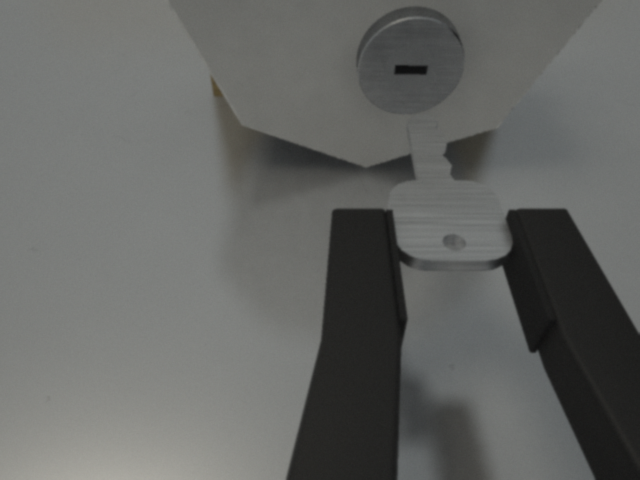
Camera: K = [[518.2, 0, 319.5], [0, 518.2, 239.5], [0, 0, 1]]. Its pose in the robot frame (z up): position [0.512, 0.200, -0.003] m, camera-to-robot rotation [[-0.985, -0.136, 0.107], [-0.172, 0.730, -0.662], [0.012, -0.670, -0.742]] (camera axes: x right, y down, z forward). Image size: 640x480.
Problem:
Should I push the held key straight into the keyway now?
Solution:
Yes. It's lined up and straight, so push it straight in.

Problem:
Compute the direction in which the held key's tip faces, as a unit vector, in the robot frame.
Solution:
[0.17, -0.98, -0.02]

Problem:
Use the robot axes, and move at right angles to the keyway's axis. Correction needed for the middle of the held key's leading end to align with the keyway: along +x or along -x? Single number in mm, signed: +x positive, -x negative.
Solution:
0
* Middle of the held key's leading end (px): [421, 117]
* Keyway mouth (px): [410, 69]
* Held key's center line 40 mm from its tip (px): [452, 245]
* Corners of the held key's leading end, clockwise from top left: [417, 113], [427, 113], [426, 120], [416, 120]
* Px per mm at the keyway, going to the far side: 3.5
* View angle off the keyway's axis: 31 deg
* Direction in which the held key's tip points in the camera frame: [0.00, -0.73, 0.68]
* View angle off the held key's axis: 35 deg
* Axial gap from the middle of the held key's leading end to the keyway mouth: 21 mm
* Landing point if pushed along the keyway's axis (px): [411, 69]
